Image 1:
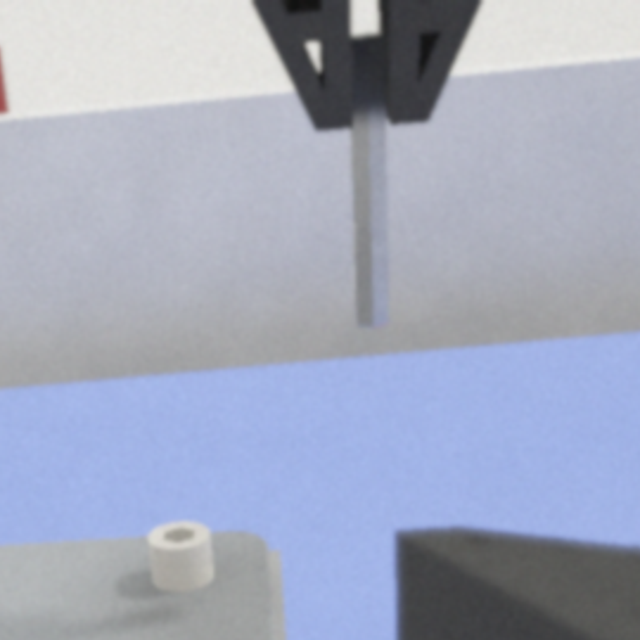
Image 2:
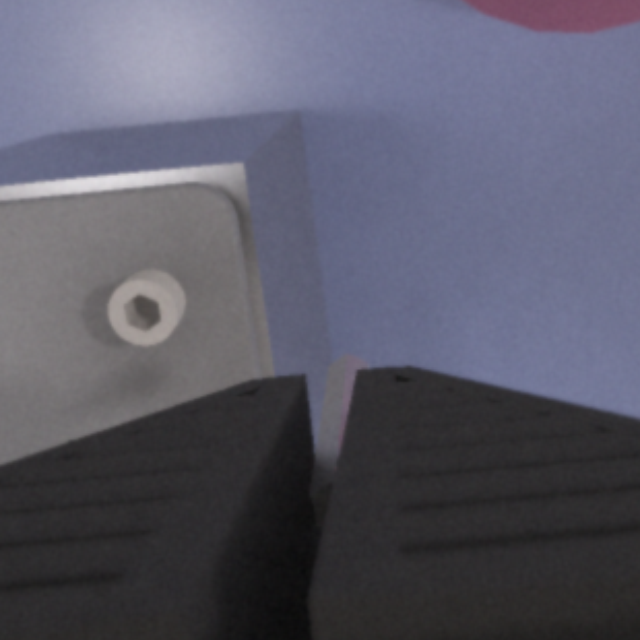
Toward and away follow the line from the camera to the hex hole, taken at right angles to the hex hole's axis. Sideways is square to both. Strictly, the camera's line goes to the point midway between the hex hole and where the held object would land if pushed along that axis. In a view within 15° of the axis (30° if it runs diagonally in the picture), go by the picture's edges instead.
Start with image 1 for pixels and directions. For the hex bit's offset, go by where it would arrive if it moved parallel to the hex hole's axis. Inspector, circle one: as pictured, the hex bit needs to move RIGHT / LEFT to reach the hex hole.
Left
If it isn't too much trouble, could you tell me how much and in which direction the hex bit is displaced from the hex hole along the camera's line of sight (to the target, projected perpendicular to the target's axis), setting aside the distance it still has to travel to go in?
2.2 mm toward the camera
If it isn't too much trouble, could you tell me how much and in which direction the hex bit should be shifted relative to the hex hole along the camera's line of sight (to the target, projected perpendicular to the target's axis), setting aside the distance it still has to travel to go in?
2.2 mm away from the camera
